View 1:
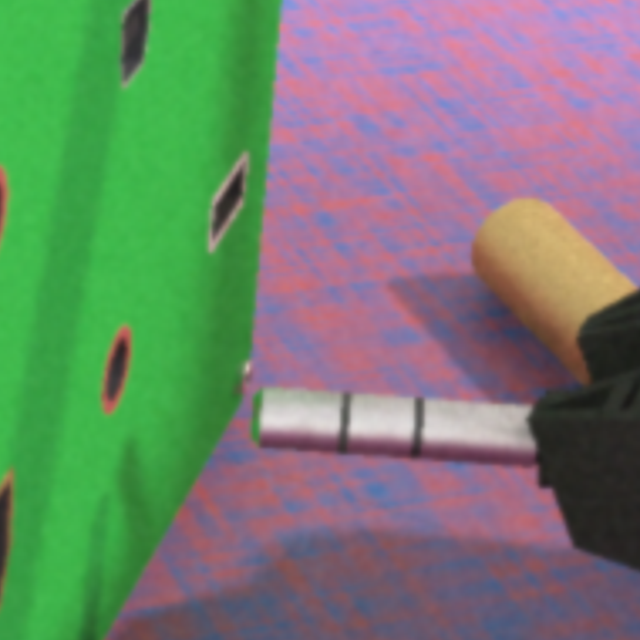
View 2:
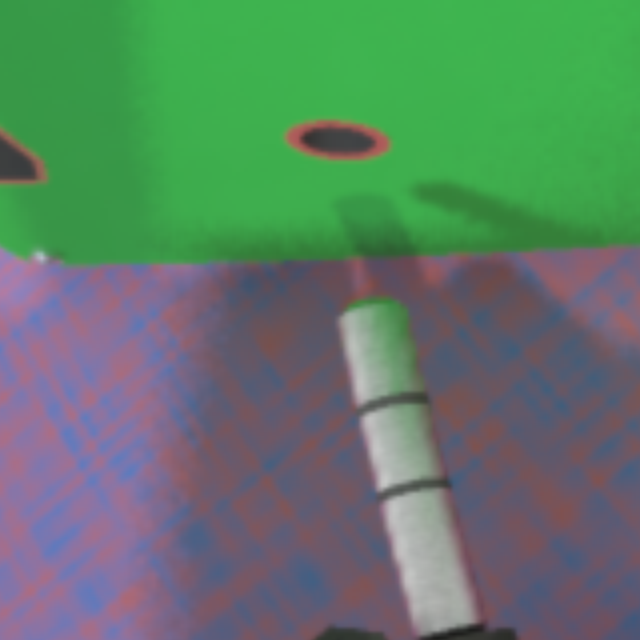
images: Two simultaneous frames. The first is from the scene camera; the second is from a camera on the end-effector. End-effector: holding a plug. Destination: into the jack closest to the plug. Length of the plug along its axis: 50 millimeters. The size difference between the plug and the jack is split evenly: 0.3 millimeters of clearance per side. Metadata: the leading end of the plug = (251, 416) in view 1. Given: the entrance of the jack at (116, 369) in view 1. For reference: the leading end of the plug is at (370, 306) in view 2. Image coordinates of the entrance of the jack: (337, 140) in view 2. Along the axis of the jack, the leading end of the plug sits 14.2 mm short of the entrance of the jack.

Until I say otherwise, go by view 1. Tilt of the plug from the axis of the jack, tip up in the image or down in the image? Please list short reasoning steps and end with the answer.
Tip at (251, 416)
20 mm back along its center line: (445, 430)
If it were straight, that would be at (440, 456)
The difference has a component of 26.3 px up in the image
At about 9.77 px/mm, that's 26.3 / 9.77 = 2.7 mm
Its back end leans asin(2.7 / 20) = 8° that way, so its tip points down in the image
So: down
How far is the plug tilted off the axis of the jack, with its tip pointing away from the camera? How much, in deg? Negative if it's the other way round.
-12
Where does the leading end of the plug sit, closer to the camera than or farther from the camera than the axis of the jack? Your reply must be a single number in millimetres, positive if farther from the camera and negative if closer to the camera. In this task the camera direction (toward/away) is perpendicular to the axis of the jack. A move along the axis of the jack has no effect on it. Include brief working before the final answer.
View 1: tip at (251, 416), jack at (116, 369)
View 2: tip at (370, 306), jack at (337, 140)
Let g be the gap along the axis, d the offset away from view 1's camera, and s the offset downward in view 1
s ≈ 1.9 mm
In view 1 it looks 14.8 mm out along the axis: 0.97 g + 0.25 d = 14.8
In view 2 it looks 3.6 mm across the axis (right is positive): 0.98 d - 0.22 s = 3.6
Solving: g = 14.2 mm, d = 4.1 mm
So: +4.1
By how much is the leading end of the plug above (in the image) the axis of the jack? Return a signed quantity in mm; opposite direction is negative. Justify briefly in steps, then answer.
Tip at (251, 416), jack at (116, 369)
Gap along the axis ≈ 14.2 mm
Pushed straight in, it lands at (122, 389)
Its miss has a component of 17.8 px down in the image
Scale that way ≈ 9.56 px/mm
Offset = 17.8 / 9.56 = 1.9 mm
So: -1.9
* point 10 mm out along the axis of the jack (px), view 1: (208, 389)
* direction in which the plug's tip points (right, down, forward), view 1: [-0.99, -0.08, 0.10]
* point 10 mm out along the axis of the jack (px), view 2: (332, 249)
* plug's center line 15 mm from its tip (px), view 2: (408, 470)
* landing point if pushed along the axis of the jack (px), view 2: (376, 154)
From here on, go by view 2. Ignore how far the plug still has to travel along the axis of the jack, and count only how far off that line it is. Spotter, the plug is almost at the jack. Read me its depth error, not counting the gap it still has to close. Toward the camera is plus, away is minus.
-2.7 mm
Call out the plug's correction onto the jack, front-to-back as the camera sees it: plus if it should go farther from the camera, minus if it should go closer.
-2.7 mm
